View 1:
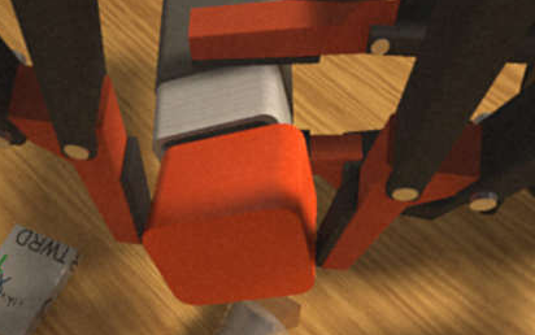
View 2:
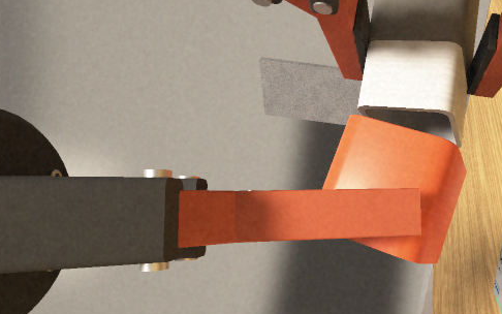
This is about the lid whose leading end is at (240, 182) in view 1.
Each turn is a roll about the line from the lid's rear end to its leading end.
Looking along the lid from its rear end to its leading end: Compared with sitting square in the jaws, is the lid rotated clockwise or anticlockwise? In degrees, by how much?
21.7° anticlockwise

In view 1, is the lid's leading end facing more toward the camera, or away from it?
away
